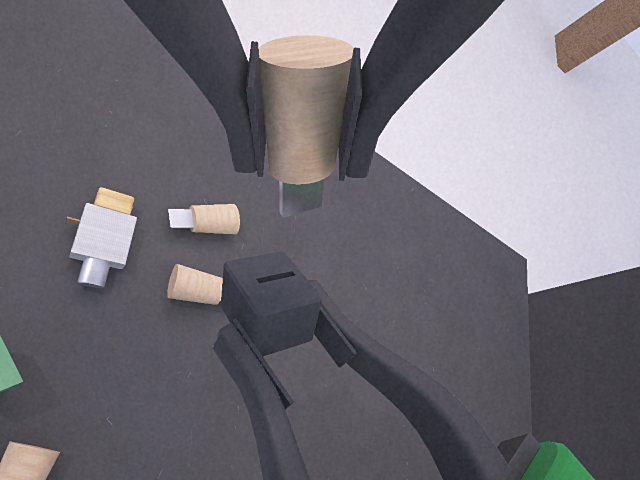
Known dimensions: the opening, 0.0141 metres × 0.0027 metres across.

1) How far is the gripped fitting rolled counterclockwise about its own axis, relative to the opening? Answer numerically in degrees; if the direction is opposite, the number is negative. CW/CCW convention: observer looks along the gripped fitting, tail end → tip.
-3
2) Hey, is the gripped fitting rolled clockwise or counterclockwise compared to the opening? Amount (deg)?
3° clockwise
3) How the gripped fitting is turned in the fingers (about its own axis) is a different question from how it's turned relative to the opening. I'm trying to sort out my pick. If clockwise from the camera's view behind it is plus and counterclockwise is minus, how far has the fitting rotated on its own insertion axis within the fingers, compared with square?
-27°
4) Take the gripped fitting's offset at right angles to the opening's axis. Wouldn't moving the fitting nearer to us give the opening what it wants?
Yes
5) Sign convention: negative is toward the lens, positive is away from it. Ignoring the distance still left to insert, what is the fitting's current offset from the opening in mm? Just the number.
0.9
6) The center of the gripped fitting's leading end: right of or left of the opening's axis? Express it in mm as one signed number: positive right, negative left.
4.3
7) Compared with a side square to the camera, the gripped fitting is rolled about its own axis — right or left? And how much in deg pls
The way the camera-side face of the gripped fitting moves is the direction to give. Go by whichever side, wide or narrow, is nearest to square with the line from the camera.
27° right
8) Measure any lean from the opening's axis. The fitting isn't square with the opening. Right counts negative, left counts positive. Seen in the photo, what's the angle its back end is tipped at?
6°
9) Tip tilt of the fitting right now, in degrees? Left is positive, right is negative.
-6°
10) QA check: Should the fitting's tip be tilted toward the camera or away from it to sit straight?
The tip should be tilted 13° toward the camera.
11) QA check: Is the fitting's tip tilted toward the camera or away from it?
The tip is tilted 13° away from the camera.
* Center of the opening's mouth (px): (276, 277)
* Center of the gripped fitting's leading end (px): (300, 210)
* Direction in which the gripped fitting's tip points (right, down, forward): [-0.06, 0.70, 0.72]
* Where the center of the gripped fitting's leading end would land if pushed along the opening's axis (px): (288, 277)
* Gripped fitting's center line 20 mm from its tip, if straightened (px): (311, 149)
